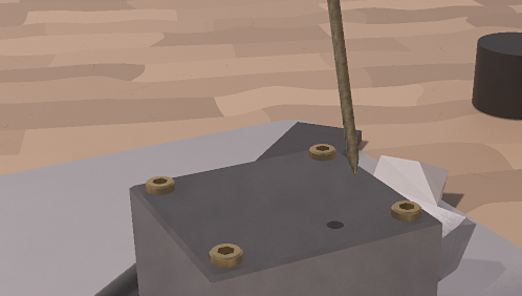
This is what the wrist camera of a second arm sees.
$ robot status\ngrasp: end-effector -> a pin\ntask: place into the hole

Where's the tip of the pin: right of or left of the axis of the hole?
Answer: Right
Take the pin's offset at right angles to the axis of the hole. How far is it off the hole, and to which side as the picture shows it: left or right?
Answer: 3.8 mm to the right
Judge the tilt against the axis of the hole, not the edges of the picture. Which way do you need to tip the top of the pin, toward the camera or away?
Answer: toward
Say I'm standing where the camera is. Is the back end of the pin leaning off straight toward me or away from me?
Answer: Away
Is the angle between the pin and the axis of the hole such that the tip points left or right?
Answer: Right
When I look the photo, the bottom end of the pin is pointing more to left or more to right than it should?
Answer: right
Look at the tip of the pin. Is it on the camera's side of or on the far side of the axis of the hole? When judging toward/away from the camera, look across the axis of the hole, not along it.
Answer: Far side
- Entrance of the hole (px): [335, 224]
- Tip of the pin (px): [355, 175]
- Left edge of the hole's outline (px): [326, 224]
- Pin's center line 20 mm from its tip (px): [343, 78]
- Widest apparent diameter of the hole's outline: 17 px
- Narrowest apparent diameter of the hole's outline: 8 px
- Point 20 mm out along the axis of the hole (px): [337, 133]
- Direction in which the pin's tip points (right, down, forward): [0.14, 0.91, 0.38]
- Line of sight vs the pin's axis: 71 degrees
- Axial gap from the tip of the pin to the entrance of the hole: 9.8 mm
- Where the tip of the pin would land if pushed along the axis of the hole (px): [354, 218]
